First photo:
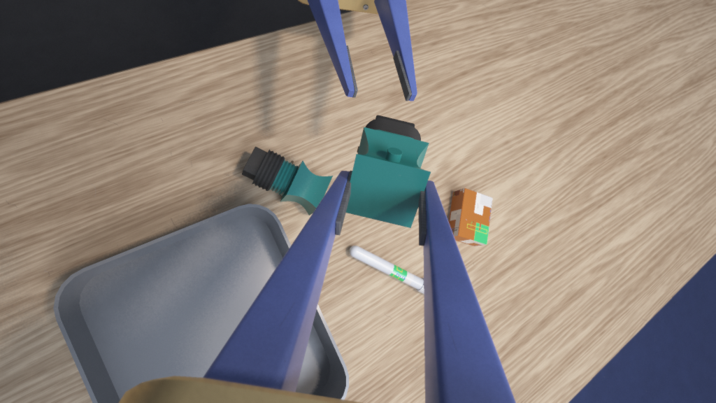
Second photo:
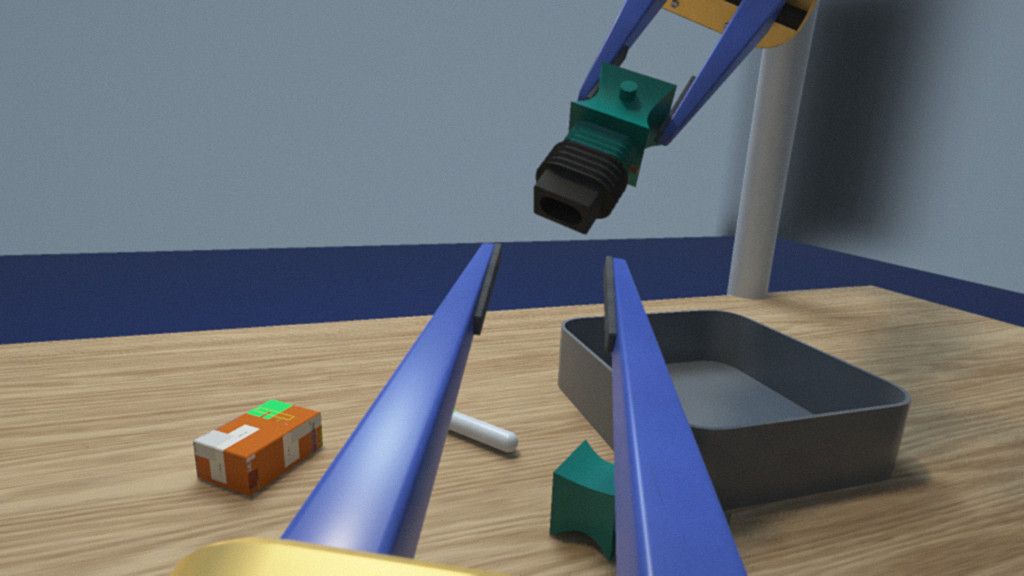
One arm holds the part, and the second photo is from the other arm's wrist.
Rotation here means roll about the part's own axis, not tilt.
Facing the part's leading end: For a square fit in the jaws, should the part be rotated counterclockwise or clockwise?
clockwise

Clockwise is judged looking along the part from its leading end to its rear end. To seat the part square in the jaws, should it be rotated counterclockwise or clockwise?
clockwise

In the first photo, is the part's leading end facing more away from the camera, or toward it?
away

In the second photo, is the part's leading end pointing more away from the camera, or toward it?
toward

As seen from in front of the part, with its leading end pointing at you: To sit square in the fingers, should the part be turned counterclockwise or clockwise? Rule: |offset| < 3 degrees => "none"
clockwise
